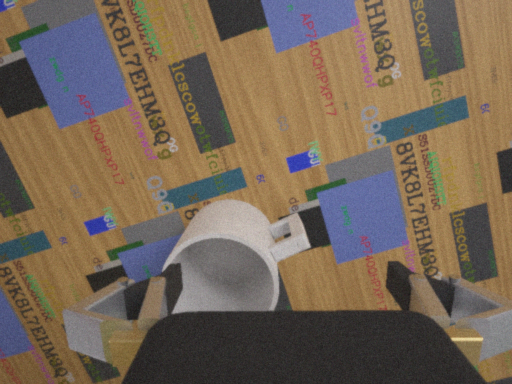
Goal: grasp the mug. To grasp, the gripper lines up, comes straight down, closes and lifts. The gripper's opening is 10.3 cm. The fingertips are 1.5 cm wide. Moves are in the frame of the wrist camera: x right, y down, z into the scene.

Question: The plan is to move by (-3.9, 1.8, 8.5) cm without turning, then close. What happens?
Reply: It's held firmly, and lifts cleanly.

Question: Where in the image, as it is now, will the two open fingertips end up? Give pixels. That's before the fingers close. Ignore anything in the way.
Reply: (156, 270) and (290, 269)

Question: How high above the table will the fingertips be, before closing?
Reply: 6.0 cm
